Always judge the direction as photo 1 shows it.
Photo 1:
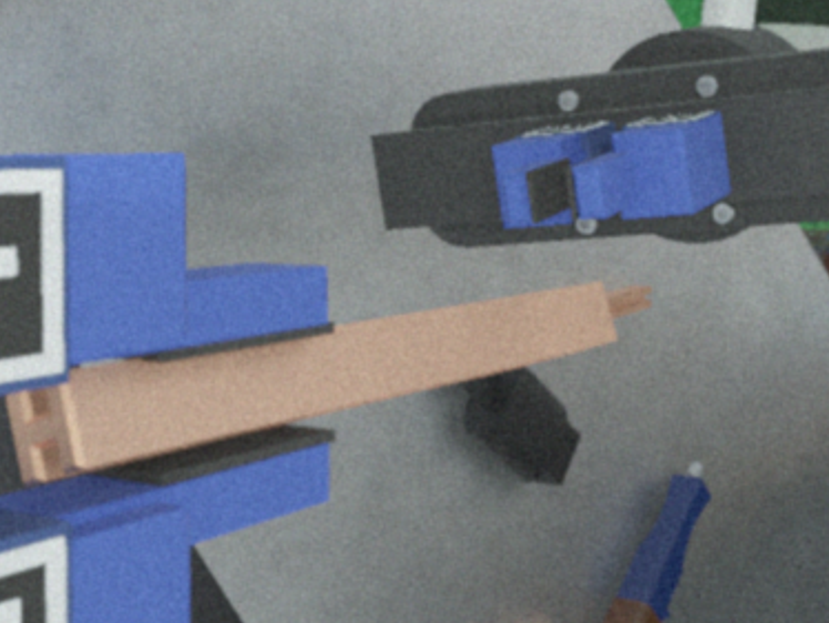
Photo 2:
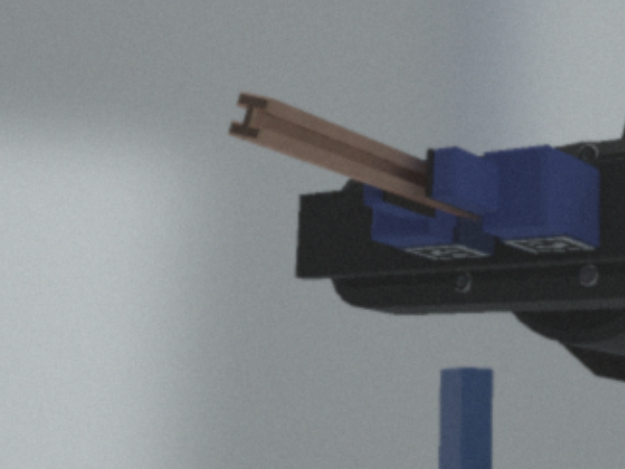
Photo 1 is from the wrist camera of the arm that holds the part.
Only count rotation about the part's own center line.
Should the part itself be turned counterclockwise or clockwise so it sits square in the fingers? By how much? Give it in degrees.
clockwise, 17°
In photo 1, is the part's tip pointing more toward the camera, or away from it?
away
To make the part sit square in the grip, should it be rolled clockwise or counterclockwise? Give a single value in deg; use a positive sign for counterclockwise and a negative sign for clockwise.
-17
